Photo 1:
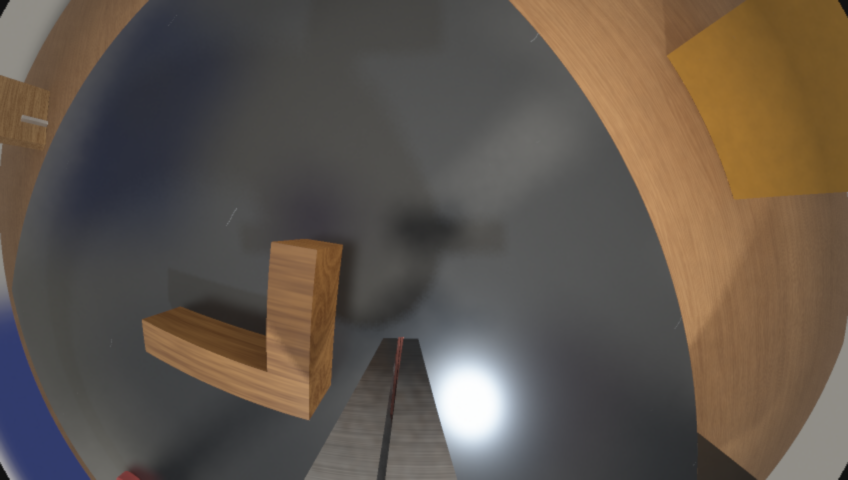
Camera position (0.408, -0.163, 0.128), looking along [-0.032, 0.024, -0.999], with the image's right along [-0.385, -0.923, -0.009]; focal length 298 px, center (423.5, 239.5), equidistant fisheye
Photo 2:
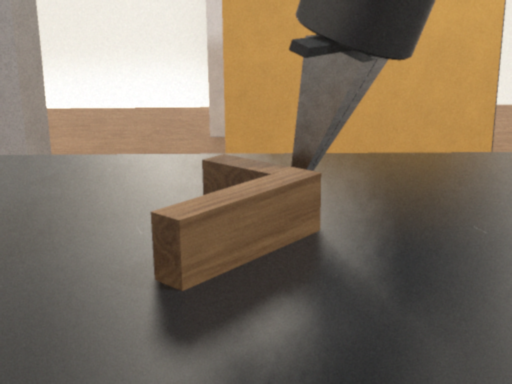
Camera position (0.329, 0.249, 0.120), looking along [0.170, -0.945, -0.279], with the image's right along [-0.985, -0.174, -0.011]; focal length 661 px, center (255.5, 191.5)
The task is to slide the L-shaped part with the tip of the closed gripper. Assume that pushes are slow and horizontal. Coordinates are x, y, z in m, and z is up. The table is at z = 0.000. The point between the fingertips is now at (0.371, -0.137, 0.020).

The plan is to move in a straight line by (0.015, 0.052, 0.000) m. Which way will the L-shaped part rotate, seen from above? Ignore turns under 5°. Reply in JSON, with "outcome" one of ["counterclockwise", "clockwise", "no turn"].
{"outcome": "no turn"}

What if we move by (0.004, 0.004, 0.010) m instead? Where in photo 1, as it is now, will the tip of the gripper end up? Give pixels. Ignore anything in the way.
(384, 349)

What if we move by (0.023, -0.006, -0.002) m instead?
(392, 284)

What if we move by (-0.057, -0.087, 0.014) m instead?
(639, 377)

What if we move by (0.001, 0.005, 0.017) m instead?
(382, 366)
